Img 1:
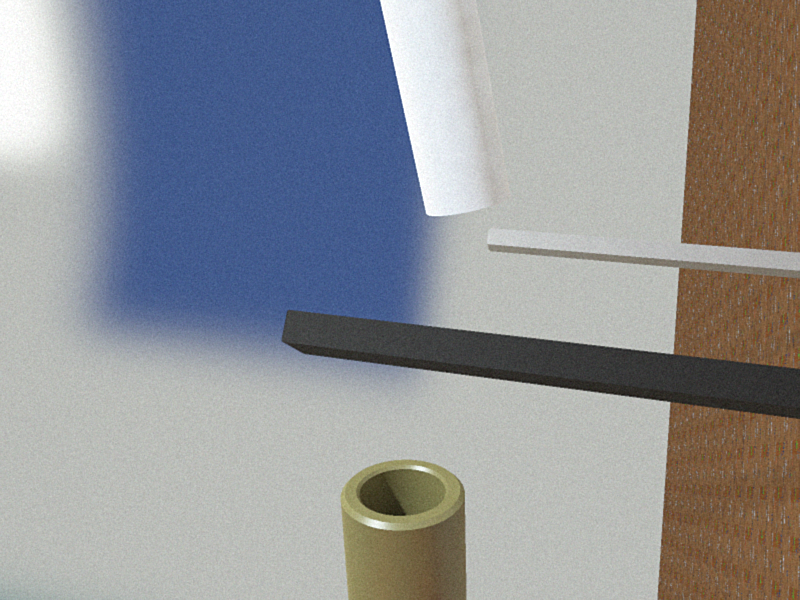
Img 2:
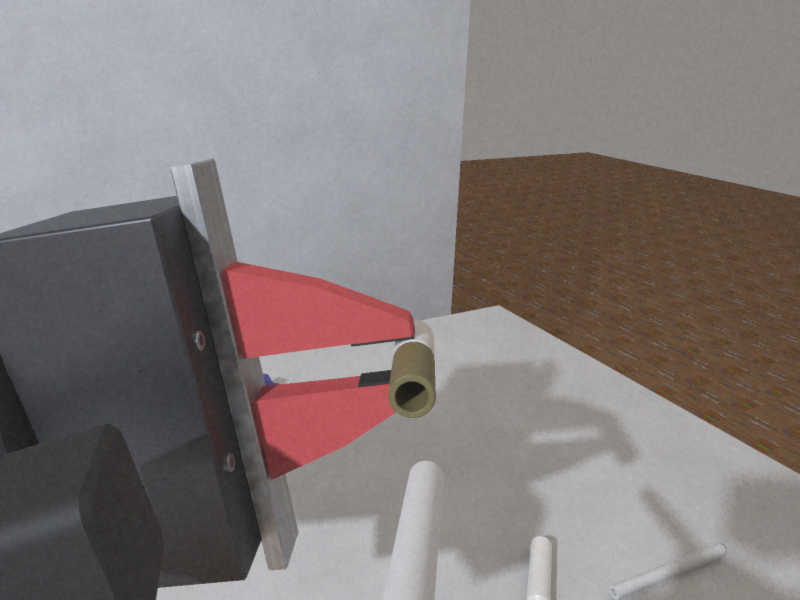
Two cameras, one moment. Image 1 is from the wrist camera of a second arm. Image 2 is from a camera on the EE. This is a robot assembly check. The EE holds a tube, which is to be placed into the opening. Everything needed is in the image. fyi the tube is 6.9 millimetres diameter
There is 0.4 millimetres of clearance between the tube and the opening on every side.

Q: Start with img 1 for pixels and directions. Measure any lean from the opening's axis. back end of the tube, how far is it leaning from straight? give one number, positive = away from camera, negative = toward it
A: -2°

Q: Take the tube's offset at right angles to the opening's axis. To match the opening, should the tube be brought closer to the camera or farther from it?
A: Closer

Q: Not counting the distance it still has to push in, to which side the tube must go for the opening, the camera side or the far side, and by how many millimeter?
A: To the camera side, 2.4 mm.

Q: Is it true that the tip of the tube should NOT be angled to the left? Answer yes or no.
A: no

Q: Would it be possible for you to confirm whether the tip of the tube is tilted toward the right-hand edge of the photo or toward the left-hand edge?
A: It is tilted toward the right-hand edge.

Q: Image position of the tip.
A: x=467, y=204

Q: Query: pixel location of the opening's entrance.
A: x=402, y=488

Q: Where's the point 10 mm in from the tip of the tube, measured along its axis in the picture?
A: x=443, y=77

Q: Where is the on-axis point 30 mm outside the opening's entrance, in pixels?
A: x=386, y=141

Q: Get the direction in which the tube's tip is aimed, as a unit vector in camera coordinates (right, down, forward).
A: [0.22, 0.93, 0.29]

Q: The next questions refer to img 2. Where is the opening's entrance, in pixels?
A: x=411, y=397

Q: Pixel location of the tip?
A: x=426, y=477

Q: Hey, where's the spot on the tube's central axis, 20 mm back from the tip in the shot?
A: x=419, y=522

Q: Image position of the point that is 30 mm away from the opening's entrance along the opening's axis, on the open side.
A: x=408, y=465

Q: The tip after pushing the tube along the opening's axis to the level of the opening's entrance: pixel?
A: x=426, y=420

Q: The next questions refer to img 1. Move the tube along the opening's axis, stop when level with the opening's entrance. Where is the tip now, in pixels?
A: x=471, y=473

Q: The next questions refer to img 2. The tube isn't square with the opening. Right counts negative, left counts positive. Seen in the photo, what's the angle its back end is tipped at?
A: 3°
